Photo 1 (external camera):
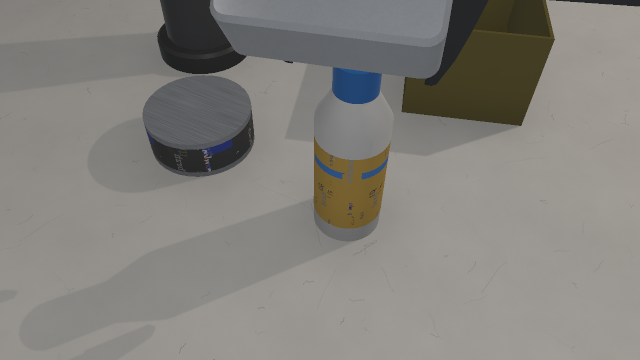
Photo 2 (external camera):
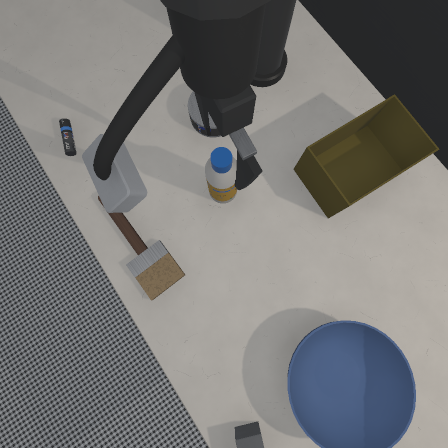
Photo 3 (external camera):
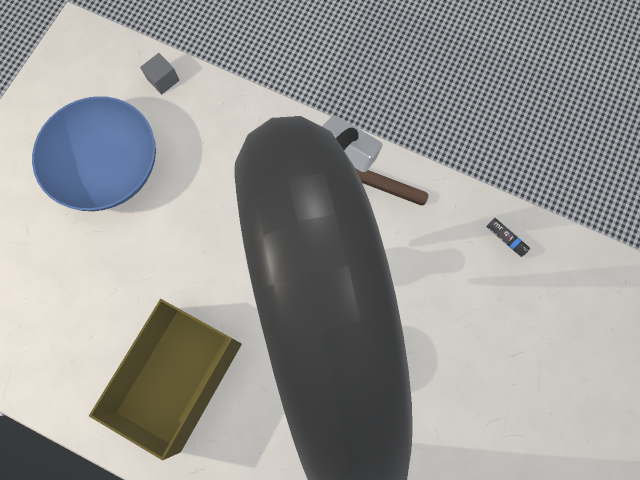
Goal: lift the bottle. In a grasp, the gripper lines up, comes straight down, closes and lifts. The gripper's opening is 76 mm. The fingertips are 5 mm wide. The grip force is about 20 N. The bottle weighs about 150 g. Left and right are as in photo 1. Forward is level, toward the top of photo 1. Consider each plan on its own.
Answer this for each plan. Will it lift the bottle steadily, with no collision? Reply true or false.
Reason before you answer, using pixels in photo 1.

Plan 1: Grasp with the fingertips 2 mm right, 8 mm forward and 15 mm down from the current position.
Open fingertips: (298, 74) and (422, 94)
Their height above the table: 113 mm
Way in: clear.
The fingers overlap it by 25 mm from their tips.
They meet a corner or a slope.
That's too steep for friction to hold.
Answer: false

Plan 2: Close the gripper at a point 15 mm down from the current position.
Open fingertips: (294, 82) and (420, 103)
Their height above the table: 113 mm
Way in: clear.
The fingers overlap it by 25 mm from their tips.
Width at the pads: 29 mm
Once gripped, the pads press on it about 30° from head-on.
Weight: about 150 g
Center of mass: (350, 158), 1 mm horizontally from the middle of where it's gripped
The pads can hold that.
Answer: true
